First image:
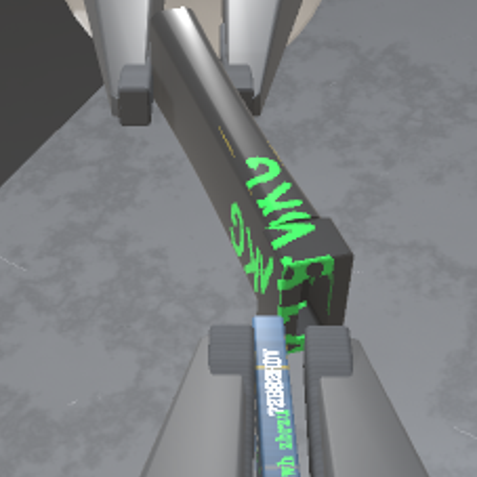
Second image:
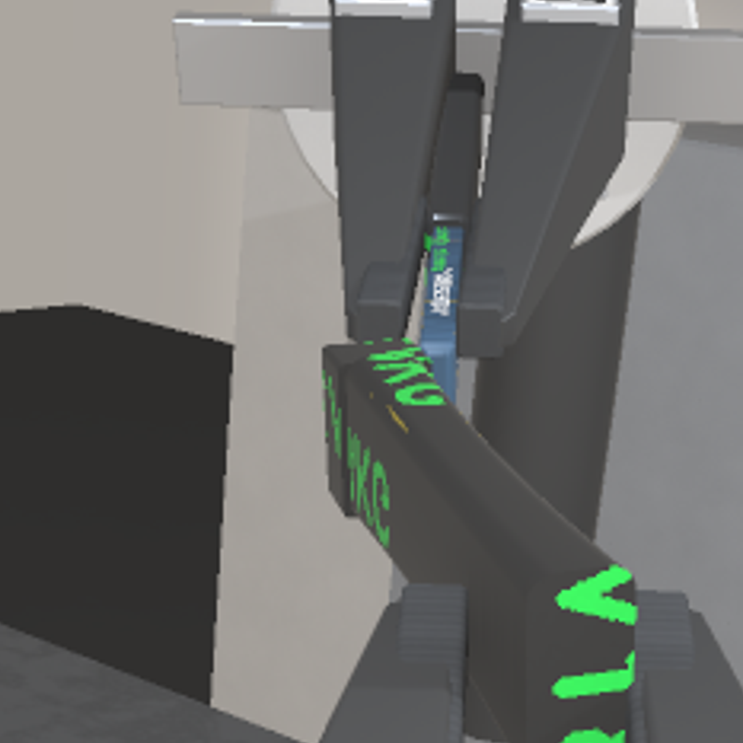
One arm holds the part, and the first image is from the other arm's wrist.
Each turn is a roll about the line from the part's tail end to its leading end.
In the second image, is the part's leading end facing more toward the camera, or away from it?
away
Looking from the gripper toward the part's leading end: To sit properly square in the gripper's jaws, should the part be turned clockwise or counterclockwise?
clockwise
